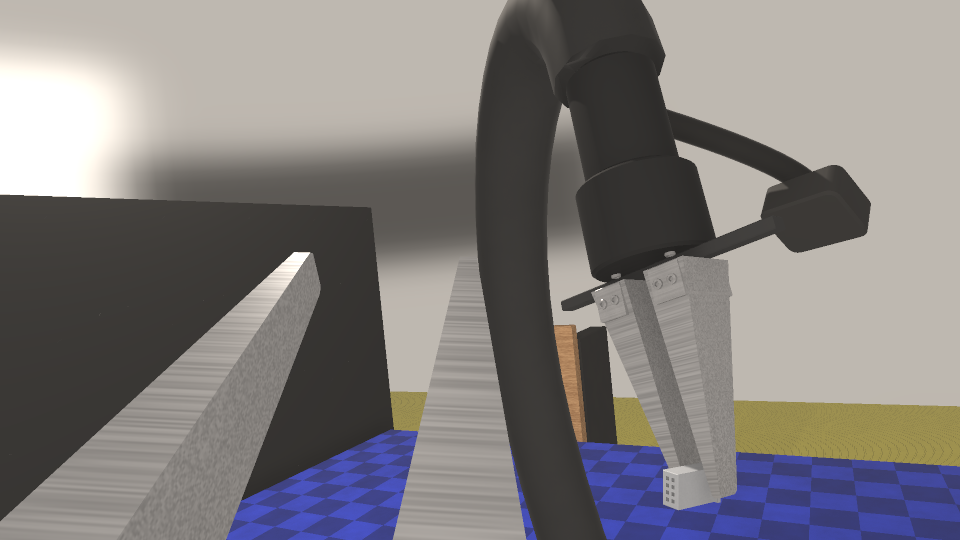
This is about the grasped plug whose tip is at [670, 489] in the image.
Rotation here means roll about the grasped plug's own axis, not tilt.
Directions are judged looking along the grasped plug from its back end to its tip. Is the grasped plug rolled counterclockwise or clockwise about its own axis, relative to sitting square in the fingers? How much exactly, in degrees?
17° counterclockwise

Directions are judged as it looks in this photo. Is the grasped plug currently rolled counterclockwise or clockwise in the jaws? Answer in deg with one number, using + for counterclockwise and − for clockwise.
-17

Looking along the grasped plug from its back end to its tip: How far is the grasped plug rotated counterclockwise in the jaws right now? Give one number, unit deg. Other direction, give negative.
17

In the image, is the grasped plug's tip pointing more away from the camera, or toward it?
toward

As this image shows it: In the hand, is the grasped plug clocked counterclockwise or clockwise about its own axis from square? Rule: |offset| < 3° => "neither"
clockwise
